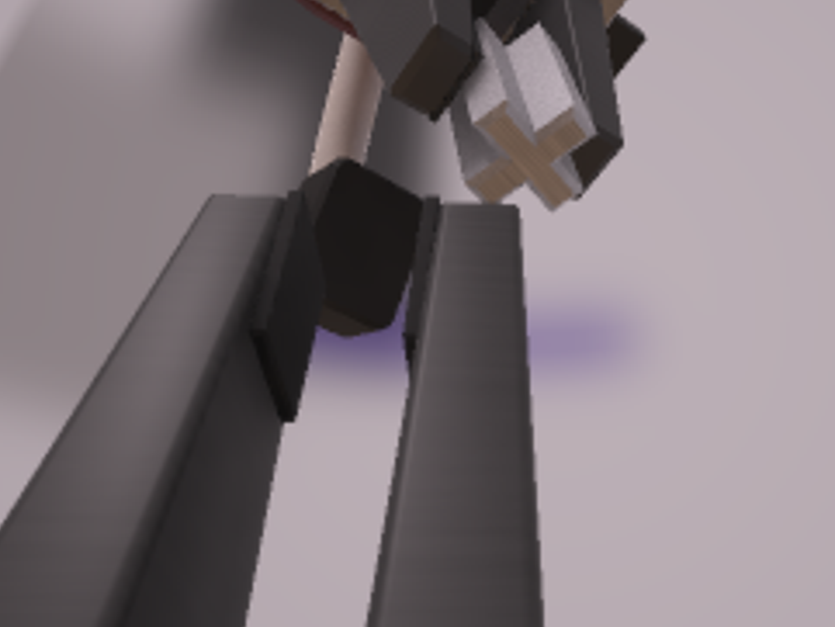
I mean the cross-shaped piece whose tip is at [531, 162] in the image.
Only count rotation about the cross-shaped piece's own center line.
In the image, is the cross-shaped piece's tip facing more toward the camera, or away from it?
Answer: toward
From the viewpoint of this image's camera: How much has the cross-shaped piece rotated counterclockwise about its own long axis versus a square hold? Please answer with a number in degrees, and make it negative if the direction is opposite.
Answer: -17.6
